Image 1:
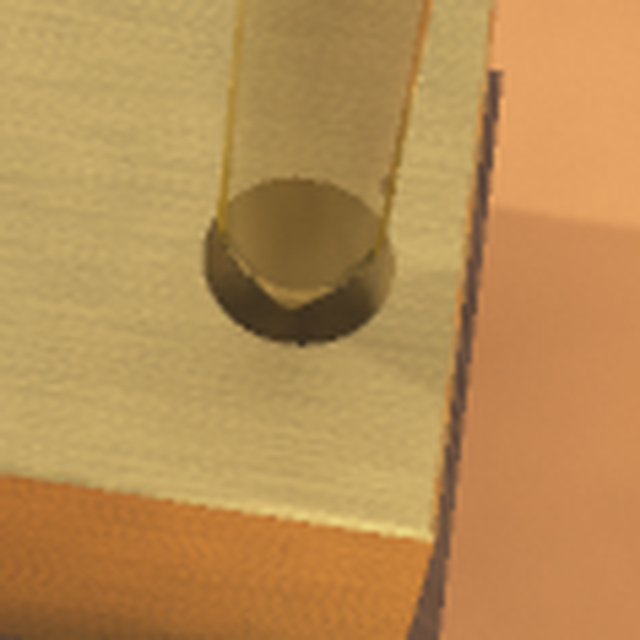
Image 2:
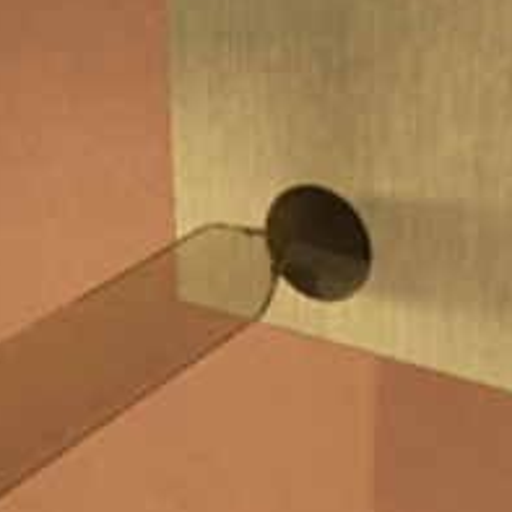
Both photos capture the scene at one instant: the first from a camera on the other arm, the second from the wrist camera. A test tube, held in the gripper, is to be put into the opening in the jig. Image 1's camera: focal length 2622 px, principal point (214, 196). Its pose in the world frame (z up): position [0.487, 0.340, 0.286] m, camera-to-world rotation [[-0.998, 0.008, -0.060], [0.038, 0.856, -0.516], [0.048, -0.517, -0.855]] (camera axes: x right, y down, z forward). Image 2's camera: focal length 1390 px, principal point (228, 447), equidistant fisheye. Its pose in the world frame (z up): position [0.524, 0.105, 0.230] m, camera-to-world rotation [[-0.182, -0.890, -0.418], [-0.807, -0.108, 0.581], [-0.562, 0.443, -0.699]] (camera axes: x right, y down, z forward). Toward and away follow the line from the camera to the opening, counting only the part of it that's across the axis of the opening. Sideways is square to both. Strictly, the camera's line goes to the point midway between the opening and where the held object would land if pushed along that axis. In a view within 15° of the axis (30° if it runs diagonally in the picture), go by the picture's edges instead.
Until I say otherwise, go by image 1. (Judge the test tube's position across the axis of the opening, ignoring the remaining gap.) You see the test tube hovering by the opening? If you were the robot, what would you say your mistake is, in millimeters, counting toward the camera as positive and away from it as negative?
+4.9 mm
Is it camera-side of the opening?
Yes.
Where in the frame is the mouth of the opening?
(298, 260)
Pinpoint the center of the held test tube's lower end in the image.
(291, 290)
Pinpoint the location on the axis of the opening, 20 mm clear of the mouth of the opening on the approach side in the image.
(315, 149)
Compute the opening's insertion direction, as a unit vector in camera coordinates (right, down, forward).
[-0.05, 0.52, 0.85]
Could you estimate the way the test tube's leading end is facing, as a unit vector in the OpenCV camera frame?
[-0.05, 0.52, 0.85]
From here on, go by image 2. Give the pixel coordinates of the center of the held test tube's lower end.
(279, 242)
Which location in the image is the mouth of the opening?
(317, 244)
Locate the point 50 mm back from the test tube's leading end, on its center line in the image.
(59, 380)
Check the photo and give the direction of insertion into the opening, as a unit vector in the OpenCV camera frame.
[0.56, -0.44, 0.70]
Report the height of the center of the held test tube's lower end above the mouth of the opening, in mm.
2.7 mm
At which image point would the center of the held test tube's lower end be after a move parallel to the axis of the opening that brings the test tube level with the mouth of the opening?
(288, 236)
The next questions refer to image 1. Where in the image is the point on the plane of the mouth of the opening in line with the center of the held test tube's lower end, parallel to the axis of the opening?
(289, 304)
